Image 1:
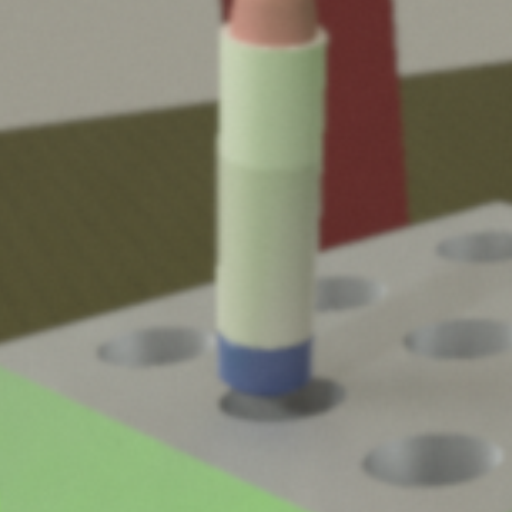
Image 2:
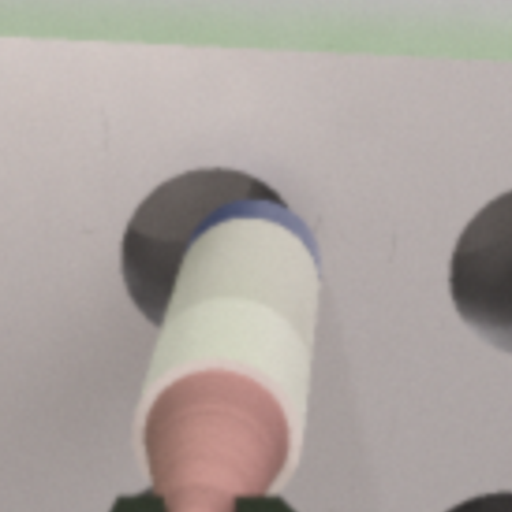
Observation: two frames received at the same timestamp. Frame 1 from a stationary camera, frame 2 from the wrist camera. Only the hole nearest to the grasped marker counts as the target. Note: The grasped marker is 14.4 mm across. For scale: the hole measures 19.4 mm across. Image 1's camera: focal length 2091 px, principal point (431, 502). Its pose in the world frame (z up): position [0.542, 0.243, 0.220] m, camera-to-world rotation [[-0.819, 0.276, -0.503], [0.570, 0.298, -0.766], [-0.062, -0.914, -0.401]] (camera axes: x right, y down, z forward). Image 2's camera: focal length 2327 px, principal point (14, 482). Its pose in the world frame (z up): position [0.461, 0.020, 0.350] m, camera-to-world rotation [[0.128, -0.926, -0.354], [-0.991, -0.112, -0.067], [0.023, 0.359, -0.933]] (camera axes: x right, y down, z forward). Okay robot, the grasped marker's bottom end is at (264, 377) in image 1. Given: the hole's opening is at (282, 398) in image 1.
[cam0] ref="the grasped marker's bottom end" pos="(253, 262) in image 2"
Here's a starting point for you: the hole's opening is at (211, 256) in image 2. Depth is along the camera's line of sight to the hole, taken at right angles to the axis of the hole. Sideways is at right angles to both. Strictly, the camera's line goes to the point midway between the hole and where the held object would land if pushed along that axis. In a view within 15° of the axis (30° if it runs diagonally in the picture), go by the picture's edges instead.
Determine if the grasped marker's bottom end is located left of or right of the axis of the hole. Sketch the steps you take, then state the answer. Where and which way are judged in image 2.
Leading end at (253, 262), hole at (211, 256)
Gap along the axis ≈ 2.3 mm
Pushed straight in, it lands at (250, 256)
Its miss has a component of 36.3 px right
Scale that way ≈ 9.41 px/mm
Offset = 36.3 / 9.41 = 3.9 mm
Answer: right
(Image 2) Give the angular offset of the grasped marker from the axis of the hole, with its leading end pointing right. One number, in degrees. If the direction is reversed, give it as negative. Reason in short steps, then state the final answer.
Leading end at (253, 262)
50 mm back along its center line: (219, 422)
If it were straight, that would be at (321, 418)
The difference has a component of 95.7 px left
At about 11.66 px/mm, that's 95.7 / 11.66 = 8.2 mm
Its rear end leans asin(8.2 / 50) = 9° that way, so its leading end points right
Answer: +9
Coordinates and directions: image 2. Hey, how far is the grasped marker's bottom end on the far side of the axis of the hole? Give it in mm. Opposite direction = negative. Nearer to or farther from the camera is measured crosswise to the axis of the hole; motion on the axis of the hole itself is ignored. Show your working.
Image 2: leading end at (253, 262), hole at (211, 256)
Image 1: leading end at (264, 377), hole at (282, 398)
Let g be the gap along the axis, d the offset away from image 2's camera, and s the offset to the right in image 2
s ≈ 3.9 mm
In image 2 it looks 2.3 mm out along the axis: 0.29 g + 0.96 d - 0.03 s = 2.3
In image 1 it looks 3.3 mm out along the axis: 0.94 g + 0.3 d + 0.18 s = 3.3
Solving: g = 2.2 mm, d = 1.9 mm
Answer: +1.9
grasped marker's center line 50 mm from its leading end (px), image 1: (273, 60)
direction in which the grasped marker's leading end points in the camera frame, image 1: [-0.06, 0.86, 0.51]
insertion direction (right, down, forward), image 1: [0.06, 0.91, 0.40]
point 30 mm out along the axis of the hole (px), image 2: (243, 340)
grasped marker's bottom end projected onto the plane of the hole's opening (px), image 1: (266, 391)
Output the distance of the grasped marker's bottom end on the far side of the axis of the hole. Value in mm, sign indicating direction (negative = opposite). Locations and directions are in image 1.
+3.5
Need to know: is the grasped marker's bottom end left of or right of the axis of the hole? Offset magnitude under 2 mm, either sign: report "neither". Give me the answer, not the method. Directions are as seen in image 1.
left
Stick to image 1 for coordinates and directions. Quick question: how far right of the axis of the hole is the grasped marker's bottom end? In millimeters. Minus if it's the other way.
-2.4
